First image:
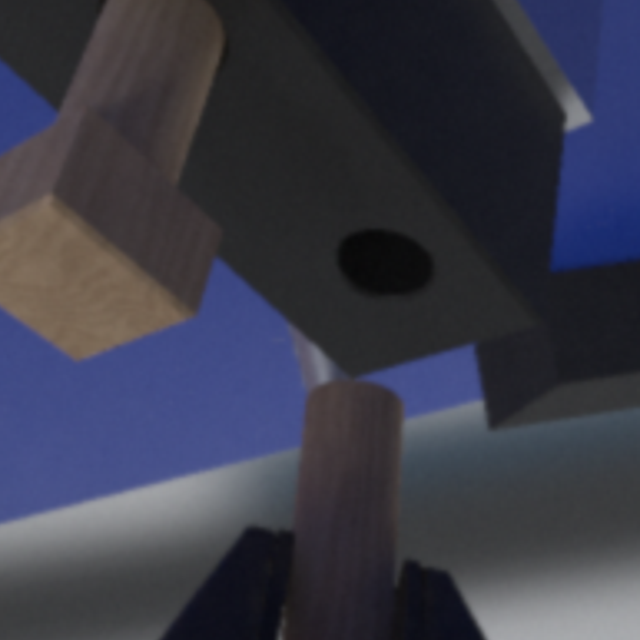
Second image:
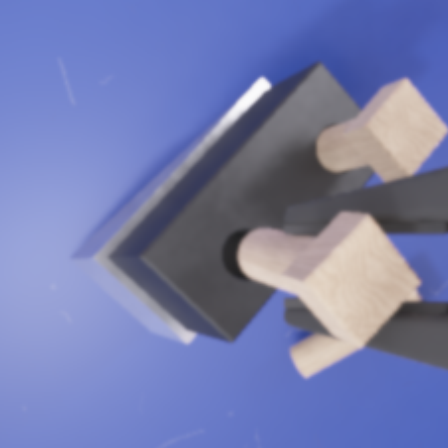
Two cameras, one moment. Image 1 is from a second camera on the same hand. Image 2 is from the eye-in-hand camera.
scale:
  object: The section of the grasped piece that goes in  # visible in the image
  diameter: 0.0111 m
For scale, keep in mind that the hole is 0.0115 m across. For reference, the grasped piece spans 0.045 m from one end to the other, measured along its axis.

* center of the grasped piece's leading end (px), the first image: (355, 405)
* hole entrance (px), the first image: (383, 266)
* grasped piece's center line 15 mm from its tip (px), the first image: (345, 528)
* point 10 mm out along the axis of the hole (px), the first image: (369, 334)
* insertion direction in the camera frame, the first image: [0.15, -0.87, 0.47]
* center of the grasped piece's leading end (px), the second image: (263, 254)
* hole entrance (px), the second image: (246, 254)
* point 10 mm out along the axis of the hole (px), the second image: (263, 254)
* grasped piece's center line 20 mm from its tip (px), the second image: (302, 265)
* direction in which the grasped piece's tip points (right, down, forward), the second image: [-0.40, -0.12, 0.91]
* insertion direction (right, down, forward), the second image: [-0.42, -0.01, 0.91]
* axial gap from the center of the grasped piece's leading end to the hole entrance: 17.7 mm
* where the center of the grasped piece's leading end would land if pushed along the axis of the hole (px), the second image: (234, 255)
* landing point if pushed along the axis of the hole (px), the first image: (379, 283)

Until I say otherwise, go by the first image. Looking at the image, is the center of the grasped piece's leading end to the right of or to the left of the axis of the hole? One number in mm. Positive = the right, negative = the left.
0.0

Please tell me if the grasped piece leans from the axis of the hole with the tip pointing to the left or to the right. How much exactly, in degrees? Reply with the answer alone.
left, 6 degrees

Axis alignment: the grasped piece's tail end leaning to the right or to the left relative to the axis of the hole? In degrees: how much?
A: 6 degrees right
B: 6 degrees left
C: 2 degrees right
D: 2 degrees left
A

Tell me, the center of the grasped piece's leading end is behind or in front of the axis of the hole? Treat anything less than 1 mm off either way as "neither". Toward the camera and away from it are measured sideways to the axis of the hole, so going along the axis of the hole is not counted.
behind

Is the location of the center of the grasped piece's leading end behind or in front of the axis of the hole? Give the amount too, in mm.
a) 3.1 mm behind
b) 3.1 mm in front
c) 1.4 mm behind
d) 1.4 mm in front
a

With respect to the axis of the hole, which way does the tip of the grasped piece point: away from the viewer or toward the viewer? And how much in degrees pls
toward, 2 degrees
